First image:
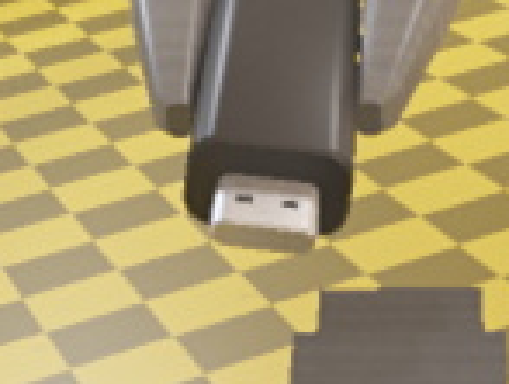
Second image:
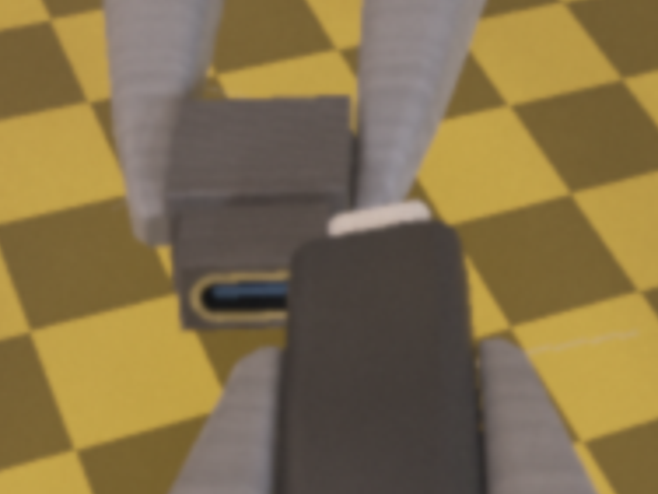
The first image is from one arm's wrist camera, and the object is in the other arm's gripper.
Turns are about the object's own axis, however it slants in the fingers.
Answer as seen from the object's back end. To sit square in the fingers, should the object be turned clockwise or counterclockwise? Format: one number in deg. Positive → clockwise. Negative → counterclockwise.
9
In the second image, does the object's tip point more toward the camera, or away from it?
Away
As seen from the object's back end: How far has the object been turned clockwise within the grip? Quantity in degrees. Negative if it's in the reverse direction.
-9
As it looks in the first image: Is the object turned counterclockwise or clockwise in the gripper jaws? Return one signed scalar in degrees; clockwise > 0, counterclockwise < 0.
9
